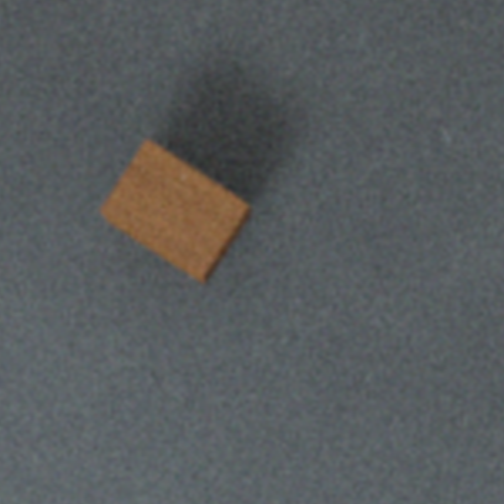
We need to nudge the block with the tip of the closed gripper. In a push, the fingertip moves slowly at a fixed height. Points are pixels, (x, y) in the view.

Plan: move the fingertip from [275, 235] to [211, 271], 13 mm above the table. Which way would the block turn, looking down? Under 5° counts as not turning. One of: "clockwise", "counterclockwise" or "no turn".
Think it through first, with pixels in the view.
In the view, it goes mostly left.
The center of mass is at [177, 213].
The push's line passes below the center of mass.
Pushing left, below the center of mass, turns it clockwise.
Answer: clockwise
